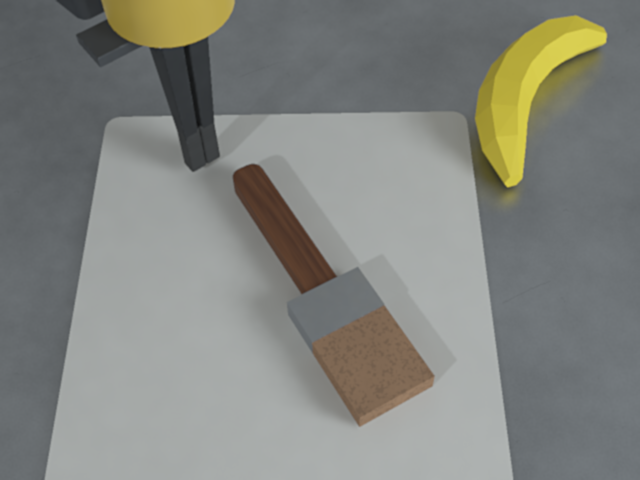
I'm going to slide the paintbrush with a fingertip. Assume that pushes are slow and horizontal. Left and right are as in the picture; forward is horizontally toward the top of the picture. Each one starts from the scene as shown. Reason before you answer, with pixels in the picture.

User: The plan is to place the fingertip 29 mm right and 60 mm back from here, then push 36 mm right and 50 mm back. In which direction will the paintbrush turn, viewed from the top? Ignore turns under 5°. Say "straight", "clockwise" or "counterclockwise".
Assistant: Center of mass: (326, 296)
Path: (248, 247) to (314, 329)
Looking along the push, its line passes 16 mm right of the center of mass.
Pushing on the right turns it counterclockwise.
Answer: counterclockwise

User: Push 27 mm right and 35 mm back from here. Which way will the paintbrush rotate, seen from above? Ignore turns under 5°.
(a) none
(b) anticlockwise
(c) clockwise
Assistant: Center of mass: (326, 296)
Path: (202, 159) to (246, 208)
The line of the push goes through the center of mass.
That leaves almost no lever to turn it.
Answer: a
